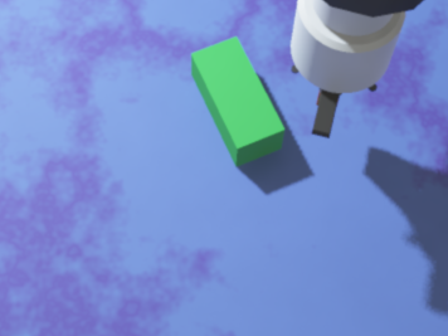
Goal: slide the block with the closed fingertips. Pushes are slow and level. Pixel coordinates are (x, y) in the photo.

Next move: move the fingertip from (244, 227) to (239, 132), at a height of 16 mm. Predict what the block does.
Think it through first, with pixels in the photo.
In the photo, it goes mostly up.
The center of mass is at (236, 101).
The push's line passes through the center of mass.
Pushing up, through the center of mass, slides it with almost no turn.
Answer: It slides along with almost no turn.
